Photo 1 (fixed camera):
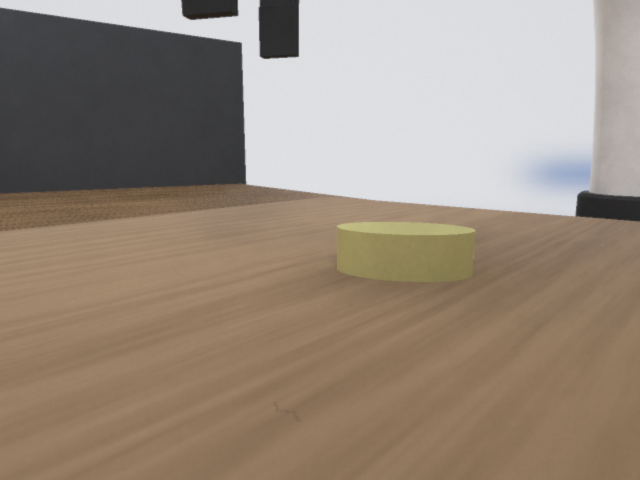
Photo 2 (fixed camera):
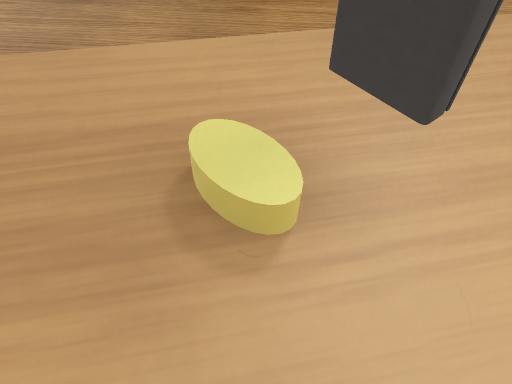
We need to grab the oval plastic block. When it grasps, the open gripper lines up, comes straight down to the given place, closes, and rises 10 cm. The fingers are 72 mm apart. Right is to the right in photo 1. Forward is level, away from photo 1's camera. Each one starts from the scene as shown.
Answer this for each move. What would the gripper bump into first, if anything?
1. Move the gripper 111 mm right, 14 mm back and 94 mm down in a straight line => Nothing
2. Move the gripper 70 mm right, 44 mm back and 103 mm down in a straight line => The oval plastic block
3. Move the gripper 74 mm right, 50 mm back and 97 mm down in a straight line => The oval plastic block
